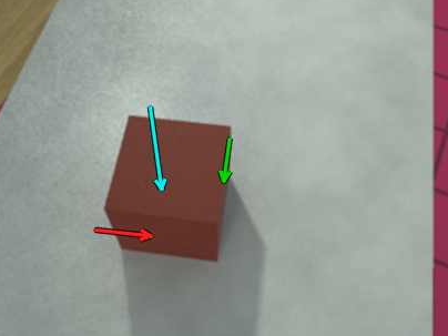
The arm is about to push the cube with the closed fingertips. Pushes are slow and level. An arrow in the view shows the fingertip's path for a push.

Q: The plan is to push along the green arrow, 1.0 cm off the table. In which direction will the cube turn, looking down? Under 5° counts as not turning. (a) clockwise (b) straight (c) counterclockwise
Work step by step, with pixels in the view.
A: The push goes from (229, 139) to (223, 181).
In the view, it goes mostly down.
The center of mass is at (174, 190). Projected to the push's height, it's at (176, 204).
The push's line passes right of the center of mass.
Pushing down, right of the center of mass, turns it clockwise.
Answer: a
